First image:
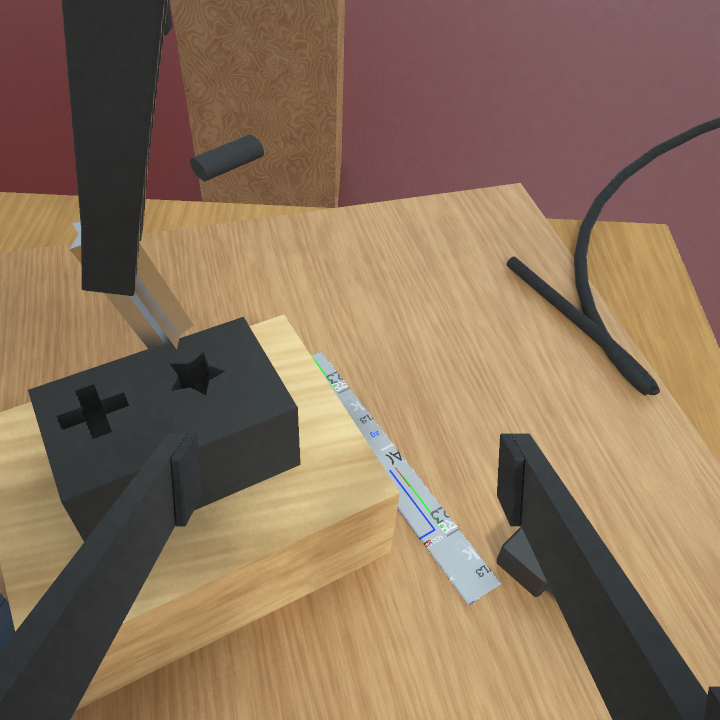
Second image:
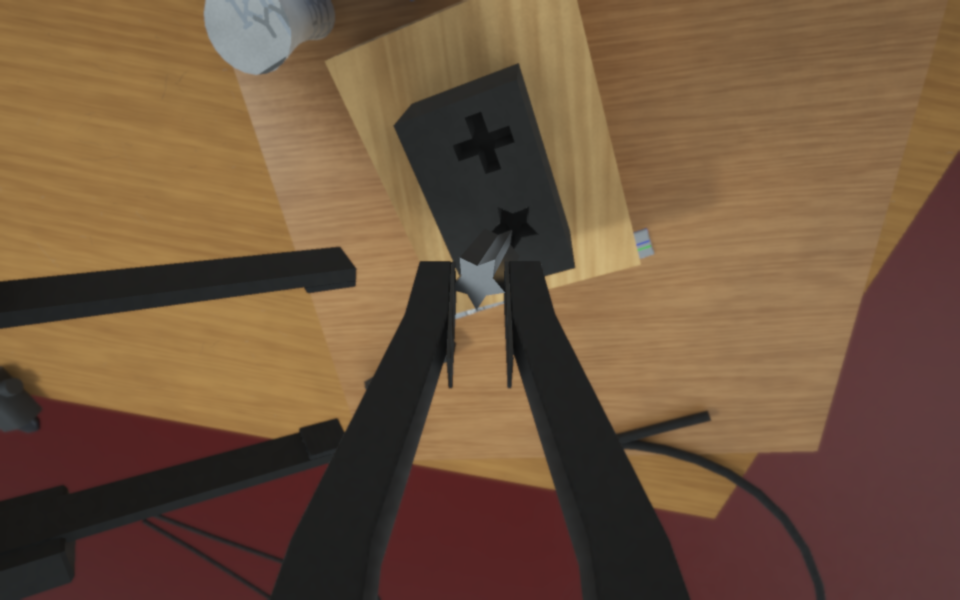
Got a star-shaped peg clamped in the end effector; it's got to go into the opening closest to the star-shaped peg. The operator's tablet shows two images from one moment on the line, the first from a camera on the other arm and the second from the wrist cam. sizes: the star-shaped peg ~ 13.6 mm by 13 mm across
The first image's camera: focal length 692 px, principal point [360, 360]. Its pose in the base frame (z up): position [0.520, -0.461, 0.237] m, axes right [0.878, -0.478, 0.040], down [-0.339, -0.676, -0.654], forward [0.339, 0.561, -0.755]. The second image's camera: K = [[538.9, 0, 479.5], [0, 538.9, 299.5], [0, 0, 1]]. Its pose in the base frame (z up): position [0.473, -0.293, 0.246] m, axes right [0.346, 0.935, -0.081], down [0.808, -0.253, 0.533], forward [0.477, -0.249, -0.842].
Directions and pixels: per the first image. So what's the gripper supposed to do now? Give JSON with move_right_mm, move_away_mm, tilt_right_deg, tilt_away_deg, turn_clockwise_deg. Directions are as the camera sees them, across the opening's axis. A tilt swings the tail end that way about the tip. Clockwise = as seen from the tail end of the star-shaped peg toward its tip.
{"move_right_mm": 4.4, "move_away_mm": 3.5, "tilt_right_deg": 15, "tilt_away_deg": 2, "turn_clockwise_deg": -2}
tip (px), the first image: [168, 331]
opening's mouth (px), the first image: [195, 374]
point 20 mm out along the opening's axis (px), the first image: [185, 328]
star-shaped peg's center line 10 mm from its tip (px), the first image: [152, 309]
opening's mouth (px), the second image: [513, 227]
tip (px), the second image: [497, 247]
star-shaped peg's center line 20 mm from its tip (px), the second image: [488, 263]
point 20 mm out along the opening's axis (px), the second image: [511, 253]
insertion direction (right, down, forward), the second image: [0.08, -0.53, 0.84]
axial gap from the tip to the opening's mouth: 23.7 mm
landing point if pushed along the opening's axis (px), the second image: [501, 216]
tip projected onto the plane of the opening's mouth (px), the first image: [182, 386]
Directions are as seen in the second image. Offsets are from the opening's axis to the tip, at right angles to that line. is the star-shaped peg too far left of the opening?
yes
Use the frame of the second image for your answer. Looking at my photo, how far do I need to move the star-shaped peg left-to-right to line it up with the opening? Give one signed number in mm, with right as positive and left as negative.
+4.5 mm
